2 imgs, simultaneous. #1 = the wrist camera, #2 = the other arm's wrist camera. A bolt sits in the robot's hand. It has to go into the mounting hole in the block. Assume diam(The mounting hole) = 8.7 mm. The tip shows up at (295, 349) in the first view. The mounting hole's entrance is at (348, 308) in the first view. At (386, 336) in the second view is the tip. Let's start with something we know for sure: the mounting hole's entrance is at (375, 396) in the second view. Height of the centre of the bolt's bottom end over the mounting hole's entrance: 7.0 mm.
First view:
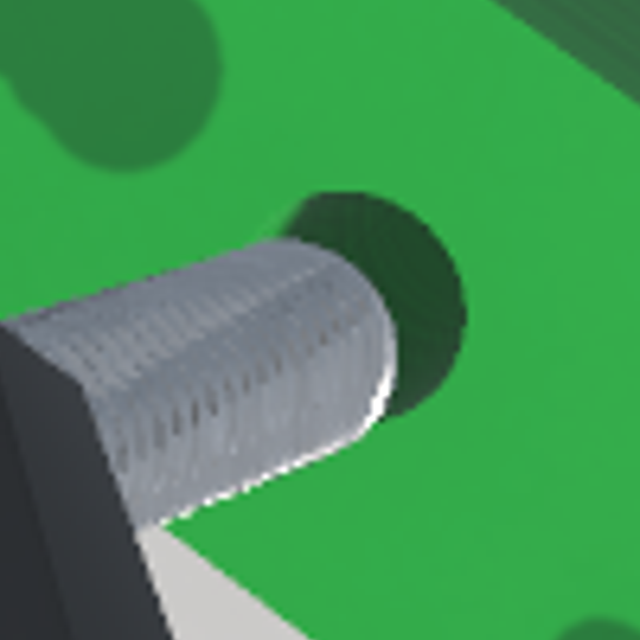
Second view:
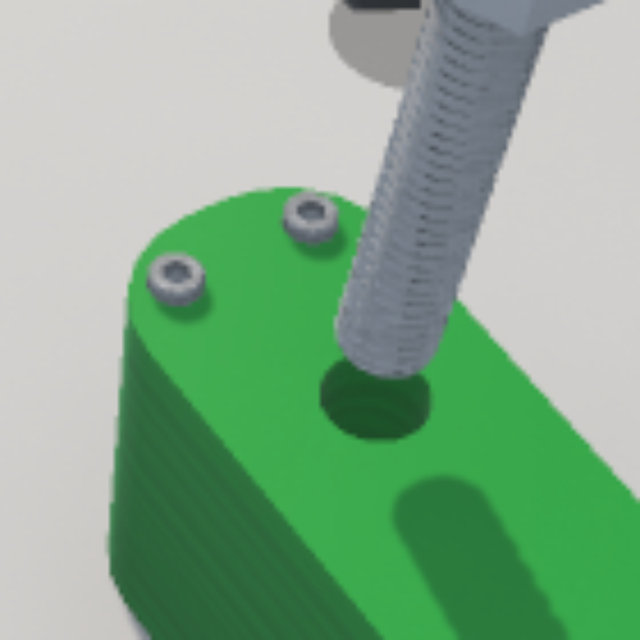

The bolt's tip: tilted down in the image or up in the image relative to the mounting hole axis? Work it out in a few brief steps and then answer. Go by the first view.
Tip at (295, 349)
10 mm back along its center line: (182, 388)
If it were straight, that would be at (208, 410)
The difference has a component of 18.5 px up in the image
At about 29.26 px/mm, that's 18.5 / 29.26 = 0.6 mm
Its tail end leans asin(0.6 / 10) = 3° that way, so its tip points down in the image
Answer: down
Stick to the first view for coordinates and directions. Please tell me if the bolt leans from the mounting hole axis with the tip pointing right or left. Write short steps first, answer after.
Tip at (295, 349)
10 mm back along its center line: (182, 388)
If it were straight, that would be at (208, 410)
The difference has a component of 27.3 px left
At about 29.04 px/mm, that's 27.3 / 29.04 = 0.9 mm
Its tail end leans asin(0.9 / 10) = 5° that way, so its tip points right
Answer: right
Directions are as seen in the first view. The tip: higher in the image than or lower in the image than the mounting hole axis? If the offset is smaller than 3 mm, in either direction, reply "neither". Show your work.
Tip at (295, 349), mounting hole at (348, 308)
Gap along the axis ≈ 7.0 mm
Pushed straight in, it lands at (350, 310)
Its miss has a component of 2.1 px down in the image
Scale that way ≈ 26.85 px/mm
Offset = 2.1 / 26.85 = 0.1 mm
Answer: neither
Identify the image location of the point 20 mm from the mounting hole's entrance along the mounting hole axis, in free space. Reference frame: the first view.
(178, 427)
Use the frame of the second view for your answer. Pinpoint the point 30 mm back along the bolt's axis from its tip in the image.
(467, 81)
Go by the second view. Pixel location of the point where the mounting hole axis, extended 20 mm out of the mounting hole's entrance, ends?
(408, 219)
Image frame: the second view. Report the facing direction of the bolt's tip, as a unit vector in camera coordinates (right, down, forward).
[-0.15, 0.54, 0.83]
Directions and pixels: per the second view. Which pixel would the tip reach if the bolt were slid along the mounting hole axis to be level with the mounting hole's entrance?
(375, 395)
